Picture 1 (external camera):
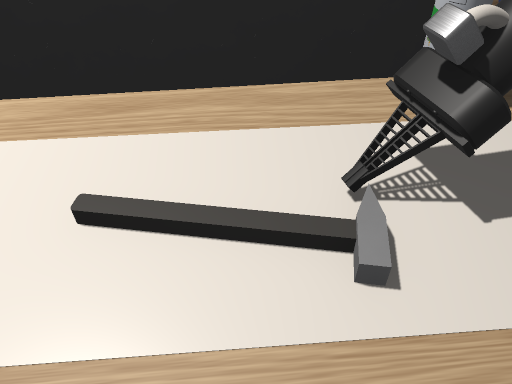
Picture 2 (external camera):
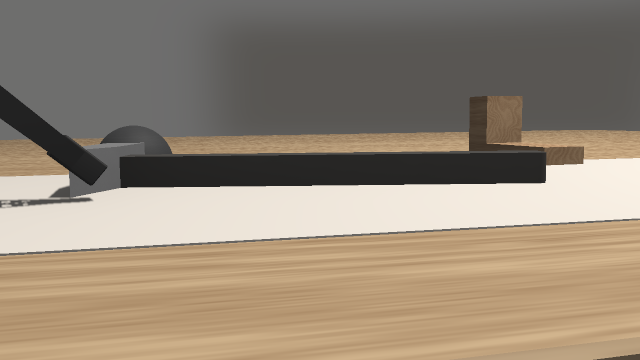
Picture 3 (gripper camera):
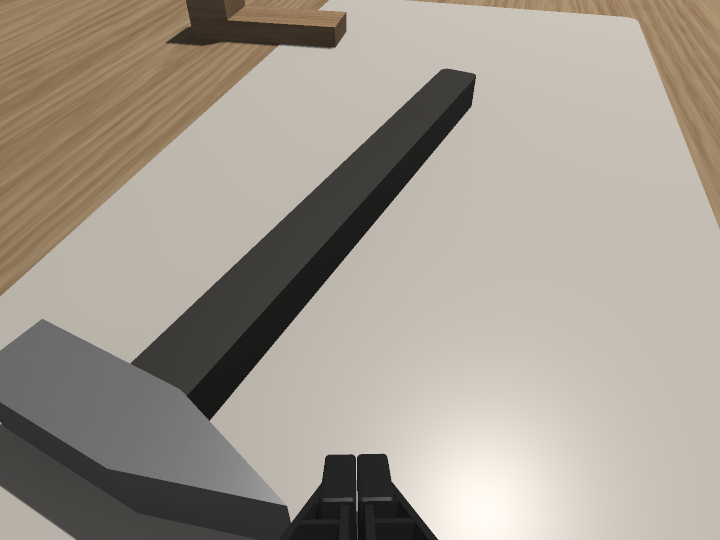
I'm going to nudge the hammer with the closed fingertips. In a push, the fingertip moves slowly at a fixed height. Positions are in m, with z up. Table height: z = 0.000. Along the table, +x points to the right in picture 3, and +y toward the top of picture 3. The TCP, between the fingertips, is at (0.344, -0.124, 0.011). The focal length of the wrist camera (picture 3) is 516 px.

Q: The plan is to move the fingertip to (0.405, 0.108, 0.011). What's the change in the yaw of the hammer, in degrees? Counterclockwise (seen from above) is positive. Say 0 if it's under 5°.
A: 0

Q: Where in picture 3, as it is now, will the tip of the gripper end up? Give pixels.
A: (466, 77)

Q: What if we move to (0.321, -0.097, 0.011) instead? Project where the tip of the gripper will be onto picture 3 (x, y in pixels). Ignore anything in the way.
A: (268, 382)
